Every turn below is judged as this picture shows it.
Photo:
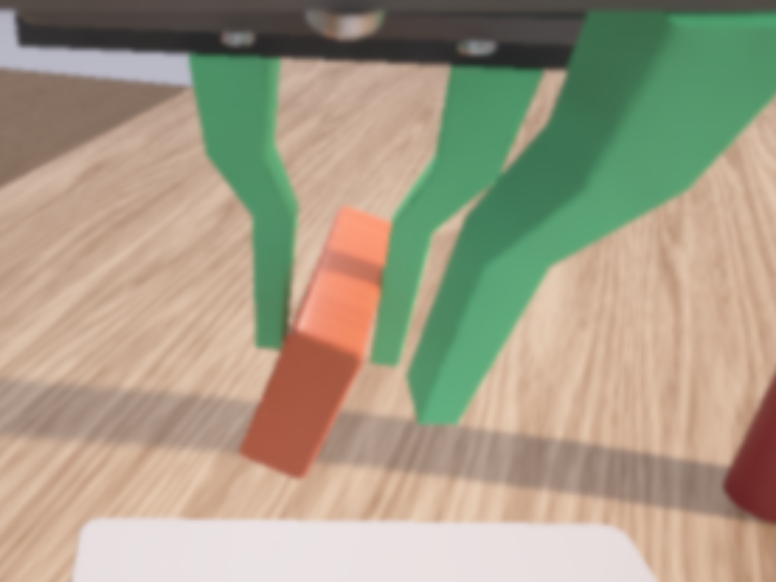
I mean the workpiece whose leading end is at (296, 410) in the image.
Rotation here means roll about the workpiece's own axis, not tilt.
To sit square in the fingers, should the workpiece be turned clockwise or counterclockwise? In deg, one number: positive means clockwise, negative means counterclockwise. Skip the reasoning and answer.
-16
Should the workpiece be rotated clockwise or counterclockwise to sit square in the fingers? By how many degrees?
Counterclockwise, 16 degrees
